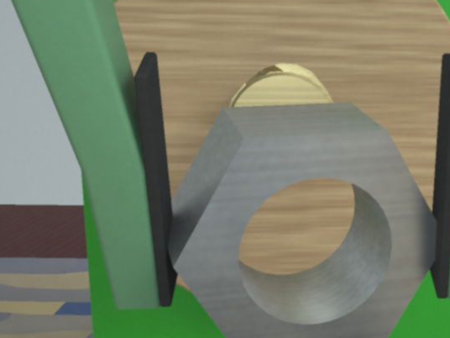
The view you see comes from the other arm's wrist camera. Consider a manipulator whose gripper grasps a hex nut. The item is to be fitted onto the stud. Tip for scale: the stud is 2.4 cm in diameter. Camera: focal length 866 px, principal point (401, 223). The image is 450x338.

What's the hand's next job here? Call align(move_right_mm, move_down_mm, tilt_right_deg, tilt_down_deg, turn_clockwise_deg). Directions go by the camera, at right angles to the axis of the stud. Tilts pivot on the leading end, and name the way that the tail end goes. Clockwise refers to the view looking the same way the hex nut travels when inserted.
align(-0.9, -11.6, -13, -9, 0)
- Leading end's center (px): (288, 210)
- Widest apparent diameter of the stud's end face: 107 px
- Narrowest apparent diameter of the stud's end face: 104 px
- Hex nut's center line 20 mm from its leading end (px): (316, 252)
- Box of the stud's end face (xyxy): [229, 76, 335, 180]
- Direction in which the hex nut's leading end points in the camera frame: [-0.34, -0.34, 0.87]
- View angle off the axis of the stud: 6 degrees
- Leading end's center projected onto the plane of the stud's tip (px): (289, 184)
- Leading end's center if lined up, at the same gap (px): (281, 145)
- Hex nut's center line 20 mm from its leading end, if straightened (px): (286, 235)
